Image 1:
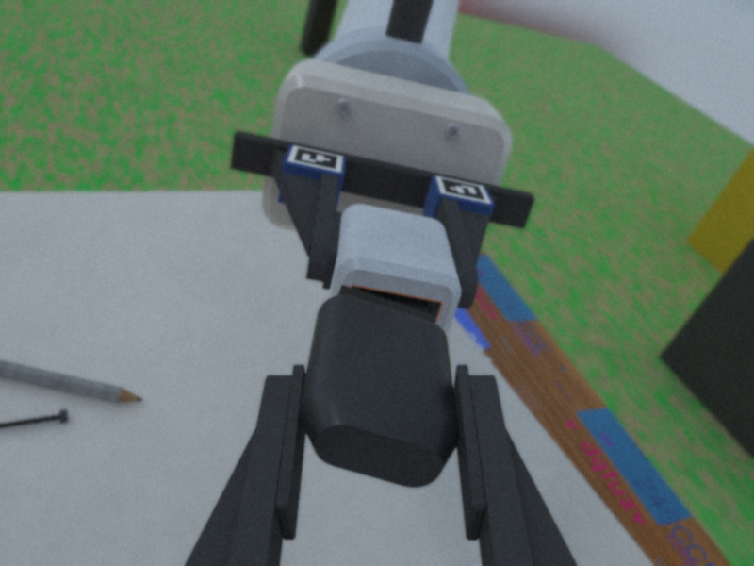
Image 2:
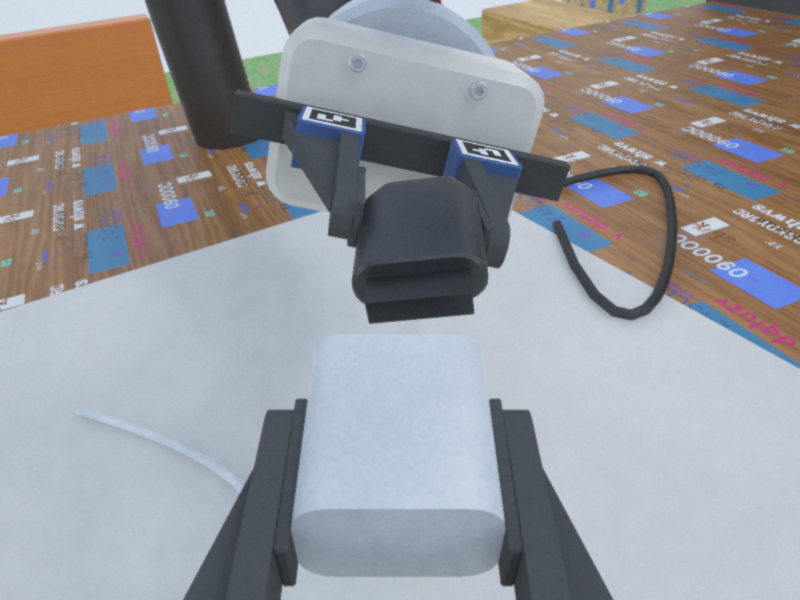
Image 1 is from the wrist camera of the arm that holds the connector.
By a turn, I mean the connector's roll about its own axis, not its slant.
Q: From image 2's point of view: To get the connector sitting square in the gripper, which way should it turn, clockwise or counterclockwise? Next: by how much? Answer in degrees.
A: 21 degrees clockwise
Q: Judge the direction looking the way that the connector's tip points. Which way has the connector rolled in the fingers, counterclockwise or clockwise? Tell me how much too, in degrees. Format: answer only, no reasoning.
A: 21 degrees clockwise
